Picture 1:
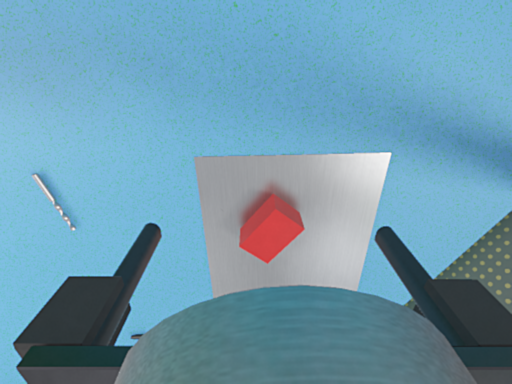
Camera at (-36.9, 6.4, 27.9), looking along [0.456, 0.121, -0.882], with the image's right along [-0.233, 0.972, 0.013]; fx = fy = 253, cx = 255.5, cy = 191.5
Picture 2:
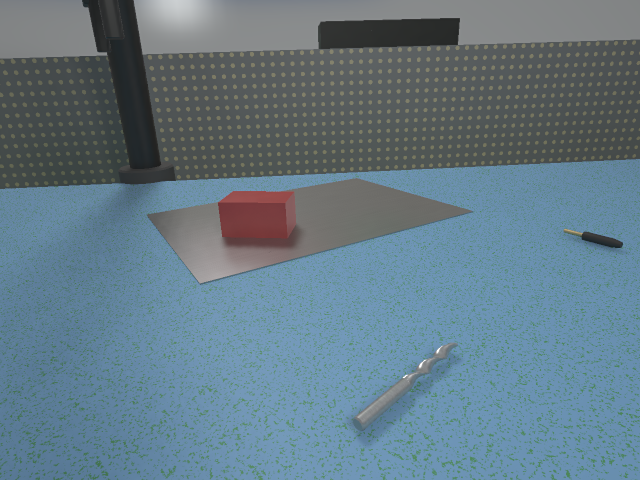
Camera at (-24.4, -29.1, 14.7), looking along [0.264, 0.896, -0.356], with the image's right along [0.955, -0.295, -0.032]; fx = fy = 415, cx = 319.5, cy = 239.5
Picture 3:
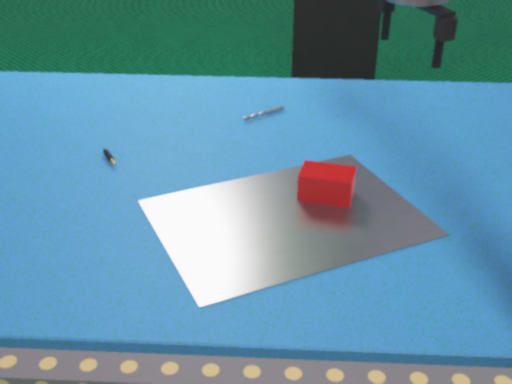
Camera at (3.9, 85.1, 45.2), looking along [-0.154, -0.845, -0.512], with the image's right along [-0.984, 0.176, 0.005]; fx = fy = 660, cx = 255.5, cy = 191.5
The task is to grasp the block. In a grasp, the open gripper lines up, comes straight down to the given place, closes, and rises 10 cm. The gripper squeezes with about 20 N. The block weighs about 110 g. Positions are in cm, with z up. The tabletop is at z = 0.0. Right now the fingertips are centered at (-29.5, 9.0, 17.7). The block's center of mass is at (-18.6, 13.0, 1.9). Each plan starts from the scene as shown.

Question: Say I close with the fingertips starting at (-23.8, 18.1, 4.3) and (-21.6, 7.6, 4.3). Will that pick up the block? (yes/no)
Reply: no

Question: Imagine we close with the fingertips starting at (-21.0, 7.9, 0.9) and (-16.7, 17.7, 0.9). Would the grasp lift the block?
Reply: Yes.

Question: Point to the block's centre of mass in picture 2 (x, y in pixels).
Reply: (259, 213)

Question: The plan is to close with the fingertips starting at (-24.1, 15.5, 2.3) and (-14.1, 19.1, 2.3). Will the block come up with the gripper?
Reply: No

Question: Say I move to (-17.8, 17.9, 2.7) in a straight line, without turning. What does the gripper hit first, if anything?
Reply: The block

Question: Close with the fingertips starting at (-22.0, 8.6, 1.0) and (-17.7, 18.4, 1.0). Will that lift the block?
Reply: Yes

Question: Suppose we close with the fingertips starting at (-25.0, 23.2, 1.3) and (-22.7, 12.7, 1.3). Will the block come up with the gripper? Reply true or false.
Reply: false

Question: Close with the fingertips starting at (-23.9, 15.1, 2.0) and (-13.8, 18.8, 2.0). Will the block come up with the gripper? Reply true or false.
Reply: false

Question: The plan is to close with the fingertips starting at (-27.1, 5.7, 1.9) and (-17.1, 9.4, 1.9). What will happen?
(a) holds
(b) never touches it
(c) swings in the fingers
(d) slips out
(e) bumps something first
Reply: e

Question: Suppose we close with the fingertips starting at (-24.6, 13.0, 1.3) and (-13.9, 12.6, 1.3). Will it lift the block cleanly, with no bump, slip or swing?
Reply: Yes.

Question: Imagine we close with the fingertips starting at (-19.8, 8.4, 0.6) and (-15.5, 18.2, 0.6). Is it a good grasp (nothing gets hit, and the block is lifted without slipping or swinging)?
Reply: Yes

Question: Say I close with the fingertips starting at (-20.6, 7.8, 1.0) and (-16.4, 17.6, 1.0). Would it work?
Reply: Yes

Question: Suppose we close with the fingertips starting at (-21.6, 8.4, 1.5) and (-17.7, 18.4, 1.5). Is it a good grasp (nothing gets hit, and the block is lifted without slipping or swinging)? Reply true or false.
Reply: true
